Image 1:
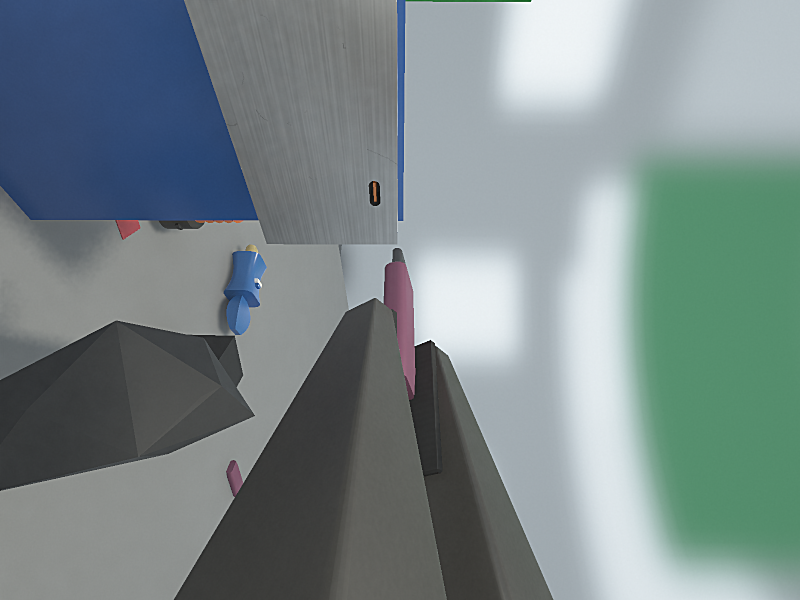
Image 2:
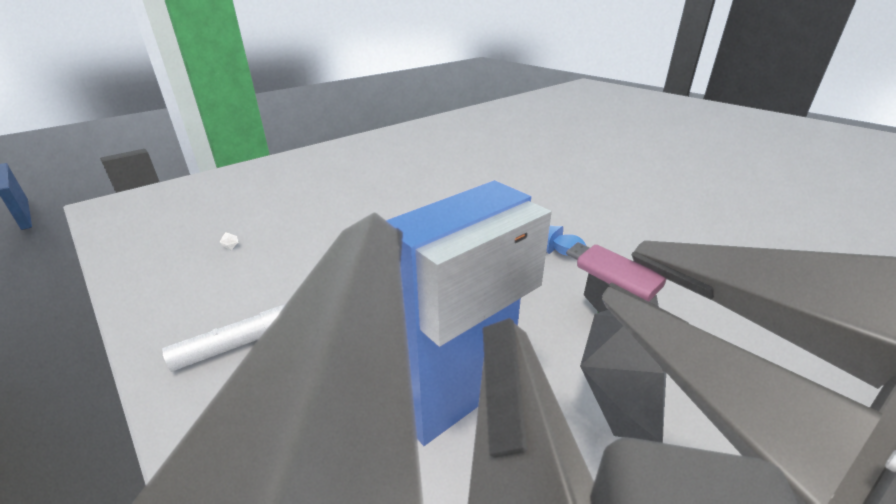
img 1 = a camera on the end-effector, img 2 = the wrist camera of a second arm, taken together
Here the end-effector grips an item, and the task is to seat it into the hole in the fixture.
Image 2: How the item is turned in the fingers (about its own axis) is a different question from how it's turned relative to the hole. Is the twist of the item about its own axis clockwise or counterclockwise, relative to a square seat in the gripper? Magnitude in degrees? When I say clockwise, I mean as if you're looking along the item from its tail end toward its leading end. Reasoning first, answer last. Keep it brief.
Across its leading end, its midline runs from (565, 253) to (578, 243)
Square in the fingers, that would run from (566, 255) to (577, 240)
So it's rolled about 25° clockwise
Answer: Clockwise, 25°
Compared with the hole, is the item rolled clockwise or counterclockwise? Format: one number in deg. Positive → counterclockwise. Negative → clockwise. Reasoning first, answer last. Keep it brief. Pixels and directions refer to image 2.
Across its leading end, its midline runs from (565, 253) to (578, 243)
Matched to the hole, that would run from (565, 251) to (578, 244)
So it's rolled about 12° counterclockwise
Answer: 12
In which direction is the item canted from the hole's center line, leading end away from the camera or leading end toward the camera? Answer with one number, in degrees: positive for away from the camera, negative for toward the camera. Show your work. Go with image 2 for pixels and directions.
Leading end at (572, 248)
30 mm back along its center line: (639, 281)
If it were straight, that would be at (639, 281)
The difference has a component of 0.0 px toward the camera
At about 0.93 px/mm, that's 0.0 / 0.93 = 0.0 mm
Its tail end leans asin(0.0 / 30) = 0° that way
Answer: 0
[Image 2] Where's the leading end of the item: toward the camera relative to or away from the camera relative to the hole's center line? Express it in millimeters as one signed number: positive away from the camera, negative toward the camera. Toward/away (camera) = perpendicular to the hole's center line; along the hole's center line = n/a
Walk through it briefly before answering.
Image 2: leading end at (572, 248), hole at (521, 237)
Image 1: leading end at (399, 258), hole at (374, 193)
Let g be the gap along the axis, d the offset away from image 2's camera, and s the offset downward in image 2
s ≈ -6.1 mm
In image 2 it looks 20.3 mm out along the axis: 0.84 g + 0.55 d + 0.01 s = 20.3
In image 1 it looks 7.5 mm across the axis (right is positive): -0.51 d - 0.86 s = 7.5
Solving: g = 27.1 mm, d = -4.4 mm
Answer: -4.4
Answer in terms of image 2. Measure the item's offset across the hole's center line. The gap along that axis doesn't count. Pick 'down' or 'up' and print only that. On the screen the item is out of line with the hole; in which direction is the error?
up
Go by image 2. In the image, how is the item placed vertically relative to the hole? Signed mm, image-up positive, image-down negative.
+6.1 mm
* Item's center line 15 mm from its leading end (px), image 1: (399, 304)
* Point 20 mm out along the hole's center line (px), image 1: (371, 239)
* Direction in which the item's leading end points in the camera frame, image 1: [0.00, -0.78, 0.63]
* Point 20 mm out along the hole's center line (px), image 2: (555, 256)
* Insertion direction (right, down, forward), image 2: [-0.64, -0.41, 0.65]
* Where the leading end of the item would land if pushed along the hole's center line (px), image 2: (522, 223)
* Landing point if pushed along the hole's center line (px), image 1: (399, 194)
